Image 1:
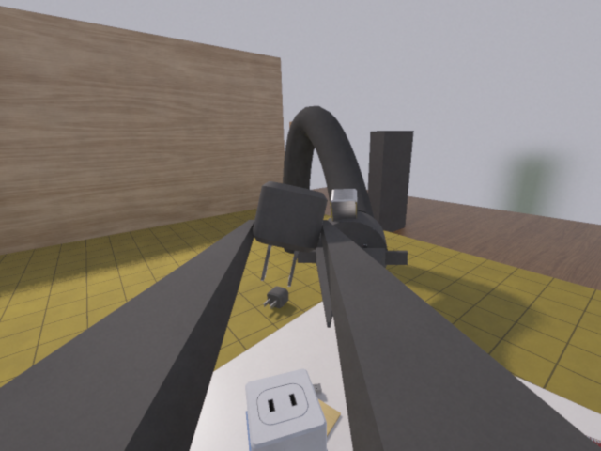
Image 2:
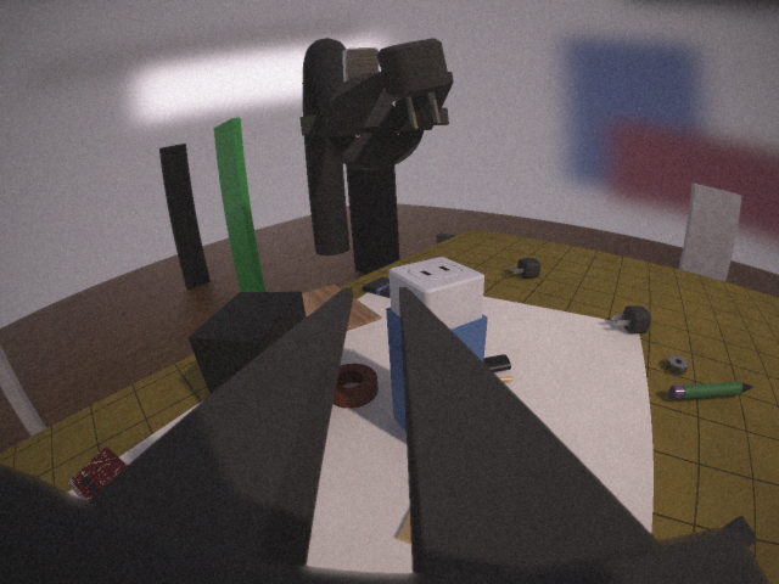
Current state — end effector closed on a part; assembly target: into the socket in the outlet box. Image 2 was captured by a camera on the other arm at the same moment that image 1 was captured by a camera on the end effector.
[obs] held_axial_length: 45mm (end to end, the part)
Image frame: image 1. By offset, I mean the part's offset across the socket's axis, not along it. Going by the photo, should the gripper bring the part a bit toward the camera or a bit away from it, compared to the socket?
A bit away from the camera, 5.5 mm.
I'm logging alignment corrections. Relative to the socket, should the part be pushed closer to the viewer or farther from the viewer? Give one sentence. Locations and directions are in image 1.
It should be pushed farther from the viewer.
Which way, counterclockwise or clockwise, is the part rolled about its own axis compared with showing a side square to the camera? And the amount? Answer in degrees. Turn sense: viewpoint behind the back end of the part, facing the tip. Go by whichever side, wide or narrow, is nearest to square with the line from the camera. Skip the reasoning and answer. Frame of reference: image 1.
0.4° clockwise
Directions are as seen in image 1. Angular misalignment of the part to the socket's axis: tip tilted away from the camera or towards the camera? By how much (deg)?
11.7° towards
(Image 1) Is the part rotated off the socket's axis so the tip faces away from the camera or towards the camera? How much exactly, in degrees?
11.7° towards
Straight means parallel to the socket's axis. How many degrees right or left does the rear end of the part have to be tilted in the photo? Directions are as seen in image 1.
15.0° left.
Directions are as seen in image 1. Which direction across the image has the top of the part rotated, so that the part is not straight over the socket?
Right
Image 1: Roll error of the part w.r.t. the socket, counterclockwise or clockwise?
clockwise
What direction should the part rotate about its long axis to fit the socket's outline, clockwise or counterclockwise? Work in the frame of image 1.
counterclockwise
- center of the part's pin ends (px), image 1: (276, 282)
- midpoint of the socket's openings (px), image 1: (282, 402)
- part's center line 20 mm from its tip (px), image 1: (284, 240)
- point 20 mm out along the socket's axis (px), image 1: (280, 375)
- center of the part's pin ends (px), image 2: (426, 124)
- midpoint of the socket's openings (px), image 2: (435, 270)
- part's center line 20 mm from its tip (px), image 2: (418, 89)
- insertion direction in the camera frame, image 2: [0.06, 0.91, 0.41]
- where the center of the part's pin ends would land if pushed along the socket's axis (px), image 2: (430, 267)
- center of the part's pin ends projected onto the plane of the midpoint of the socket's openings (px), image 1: (283, 411)
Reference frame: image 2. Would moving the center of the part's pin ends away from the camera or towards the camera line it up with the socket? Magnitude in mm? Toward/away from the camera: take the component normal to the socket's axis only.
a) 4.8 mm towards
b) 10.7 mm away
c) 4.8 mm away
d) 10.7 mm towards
a
